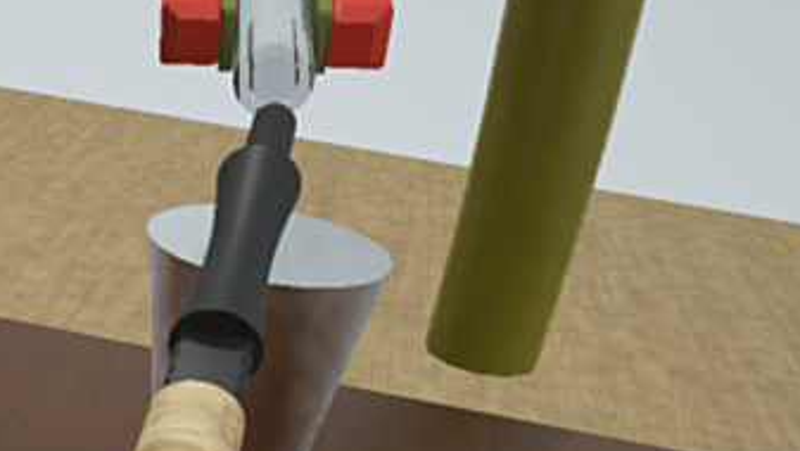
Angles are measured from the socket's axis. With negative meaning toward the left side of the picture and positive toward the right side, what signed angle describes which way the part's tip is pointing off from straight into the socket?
+9°

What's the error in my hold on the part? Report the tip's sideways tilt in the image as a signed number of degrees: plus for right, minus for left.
9°

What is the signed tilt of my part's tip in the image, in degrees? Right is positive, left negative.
9°
